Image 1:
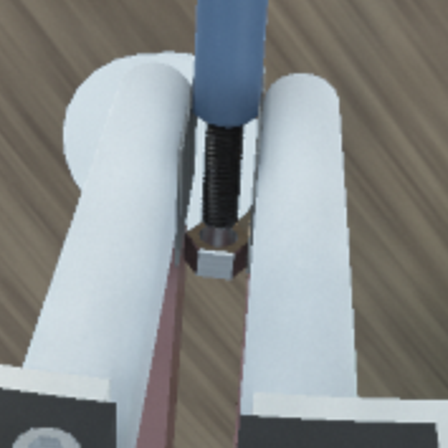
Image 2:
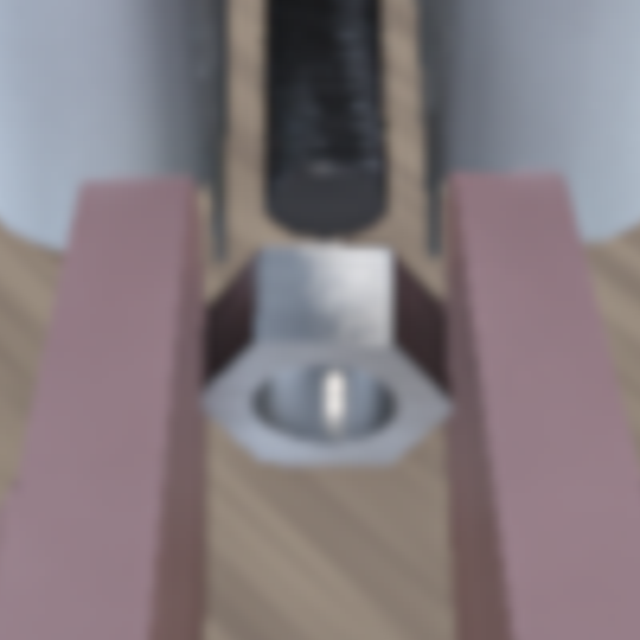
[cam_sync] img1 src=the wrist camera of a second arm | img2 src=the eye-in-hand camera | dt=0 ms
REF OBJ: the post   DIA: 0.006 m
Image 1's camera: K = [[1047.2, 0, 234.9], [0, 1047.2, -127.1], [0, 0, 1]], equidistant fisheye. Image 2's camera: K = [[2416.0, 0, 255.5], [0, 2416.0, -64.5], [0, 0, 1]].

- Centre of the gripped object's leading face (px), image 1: [218, 235]
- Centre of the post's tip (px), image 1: [219, 220]
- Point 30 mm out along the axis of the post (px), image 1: [211, 357]
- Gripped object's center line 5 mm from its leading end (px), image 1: [215, 260]
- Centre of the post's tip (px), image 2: [326, 208]
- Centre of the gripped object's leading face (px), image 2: [327, 305]
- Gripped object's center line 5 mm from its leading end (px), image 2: [324, 403]
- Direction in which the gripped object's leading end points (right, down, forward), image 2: [0.05, -0.74, 0.67]
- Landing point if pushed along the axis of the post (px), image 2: [326, 226]
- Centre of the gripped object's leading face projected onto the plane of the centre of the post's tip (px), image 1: [219, 215]
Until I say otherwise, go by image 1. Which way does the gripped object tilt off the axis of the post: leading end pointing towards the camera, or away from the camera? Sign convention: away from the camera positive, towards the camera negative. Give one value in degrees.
2
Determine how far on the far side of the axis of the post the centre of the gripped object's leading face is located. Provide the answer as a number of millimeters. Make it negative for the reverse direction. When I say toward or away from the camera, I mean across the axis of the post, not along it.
1.4
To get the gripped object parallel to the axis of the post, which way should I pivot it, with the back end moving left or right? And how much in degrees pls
Right, 2°
